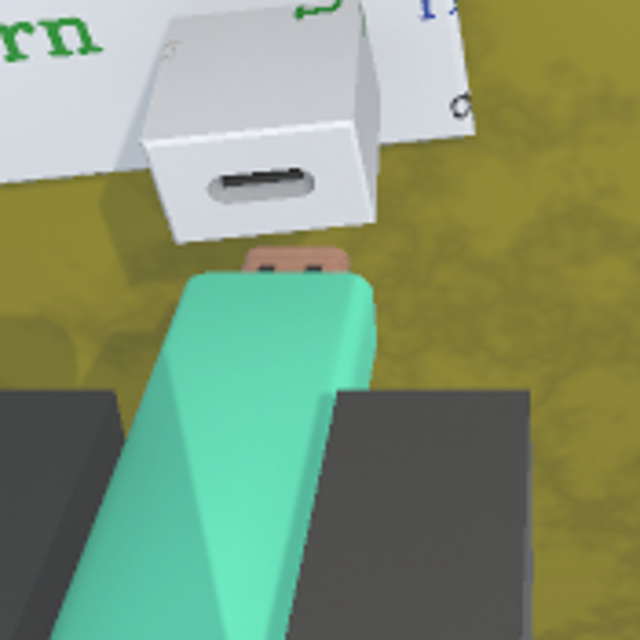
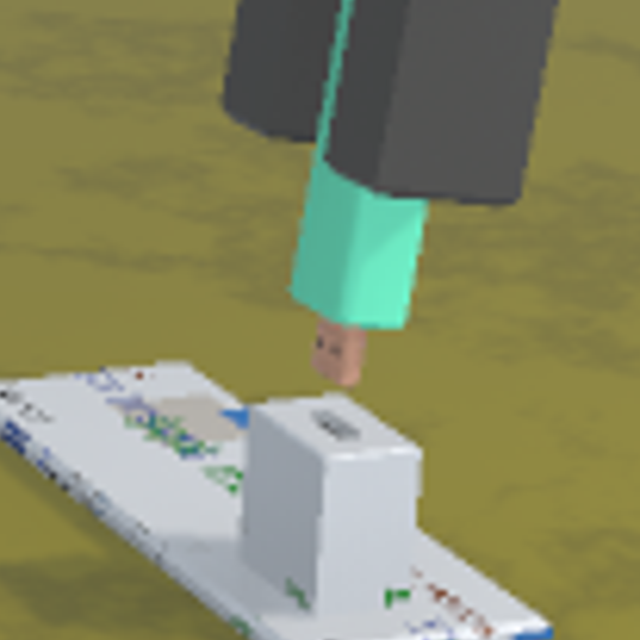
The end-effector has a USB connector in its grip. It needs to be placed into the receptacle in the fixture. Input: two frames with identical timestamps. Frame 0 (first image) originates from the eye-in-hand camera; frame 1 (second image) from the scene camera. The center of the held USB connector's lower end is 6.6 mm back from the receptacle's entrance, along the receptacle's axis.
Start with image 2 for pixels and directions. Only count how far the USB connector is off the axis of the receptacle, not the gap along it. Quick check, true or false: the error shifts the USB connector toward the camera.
True
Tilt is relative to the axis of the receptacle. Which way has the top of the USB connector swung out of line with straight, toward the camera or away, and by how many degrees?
Away from the camera, 8°
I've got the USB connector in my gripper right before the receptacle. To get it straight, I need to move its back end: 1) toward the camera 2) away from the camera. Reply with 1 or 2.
1
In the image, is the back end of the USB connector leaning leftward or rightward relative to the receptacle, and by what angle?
Rightward, 6°
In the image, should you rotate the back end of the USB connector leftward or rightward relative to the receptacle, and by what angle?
Leftward, 6°
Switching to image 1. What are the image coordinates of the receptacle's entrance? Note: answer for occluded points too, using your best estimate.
x=261, y=186
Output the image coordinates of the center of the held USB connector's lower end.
x=298, y=258
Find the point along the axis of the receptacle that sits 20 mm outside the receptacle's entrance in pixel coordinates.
x=235, y=369
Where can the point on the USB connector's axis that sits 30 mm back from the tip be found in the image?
x=220, y=538
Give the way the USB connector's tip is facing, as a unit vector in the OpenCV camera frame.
[0.00, -0.51, 0.86]
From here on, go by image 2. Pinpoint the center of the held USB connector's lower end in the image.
x=333, y=377
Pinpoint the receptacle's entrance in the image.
x=334, y=424
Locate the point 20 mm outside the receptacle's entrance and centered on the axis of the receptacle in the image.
x=347, y=245
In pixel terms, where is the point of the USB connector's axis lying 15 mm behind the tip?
x=359, y=238
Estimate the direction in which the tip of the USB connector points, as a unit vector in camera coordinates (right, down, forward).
[-0.15, 0.97, 0.20]
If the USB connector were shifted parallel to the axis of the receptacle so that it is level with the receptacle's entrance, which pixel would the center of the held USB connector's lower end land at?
x=329, y=436
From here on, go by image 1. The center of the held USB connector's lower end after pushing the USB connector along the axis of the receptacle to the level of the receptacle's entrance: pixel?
x=304, y=203
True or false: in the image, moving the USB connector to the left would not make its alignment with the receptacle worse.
True
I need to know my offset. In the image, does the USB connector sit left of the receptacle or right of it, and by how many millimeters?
Right of it, 3.6 mm
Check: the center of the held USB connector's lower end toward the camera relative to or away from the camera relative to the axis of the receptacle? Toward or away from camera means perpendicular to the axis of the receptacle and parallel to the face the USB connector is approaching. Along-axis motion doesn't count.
Away
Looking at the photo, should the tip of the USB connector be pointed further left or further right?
It should be pointed further left.
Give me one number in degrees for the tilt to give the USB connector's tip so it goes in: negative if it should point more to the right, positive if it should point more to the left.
+6°
